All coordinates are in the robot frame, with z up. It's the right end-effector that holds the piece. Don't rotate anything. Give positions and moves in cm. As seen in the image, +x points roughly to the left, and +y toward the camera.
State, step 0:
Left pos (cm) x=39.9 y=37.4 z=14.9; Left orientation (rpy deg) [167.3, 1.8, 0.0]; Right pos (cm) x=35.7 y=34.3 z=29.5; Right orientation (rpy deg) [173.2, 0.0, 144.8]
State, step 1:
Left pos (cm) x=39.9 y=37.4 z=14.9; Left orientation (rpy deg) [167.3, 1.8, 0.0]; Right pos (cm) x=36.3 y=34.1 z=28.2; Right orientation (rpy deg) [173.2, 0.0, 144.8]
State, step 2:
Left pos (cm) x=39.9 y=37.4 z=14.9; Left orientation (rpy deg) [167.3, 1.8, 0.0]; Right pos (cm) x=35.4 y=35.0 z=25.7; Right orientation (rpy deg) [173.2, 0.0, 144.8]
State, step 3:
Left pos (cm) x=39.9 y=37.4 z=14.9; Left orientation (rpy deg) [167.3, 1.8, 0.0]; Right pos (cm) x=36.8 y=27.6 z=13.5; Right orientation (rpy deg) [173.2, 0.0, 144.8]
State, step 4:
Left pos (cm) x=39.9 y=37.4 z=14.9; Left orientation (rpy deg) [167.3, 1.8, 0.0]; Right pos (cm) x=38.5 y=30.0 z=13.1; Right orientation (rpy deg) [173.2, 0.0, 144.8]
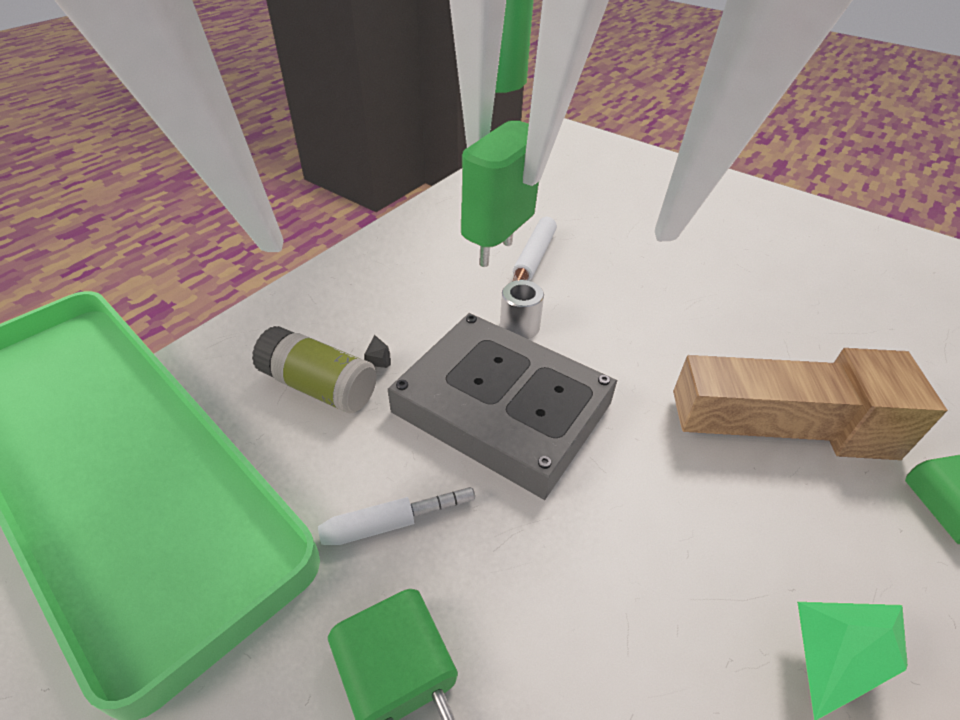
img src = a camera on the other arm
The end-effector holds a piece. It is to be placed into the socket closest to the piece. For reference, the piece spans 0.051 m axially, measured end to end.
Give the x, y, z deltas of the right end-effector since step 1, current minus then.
x=2.2 y=-4.1 z=-15.1
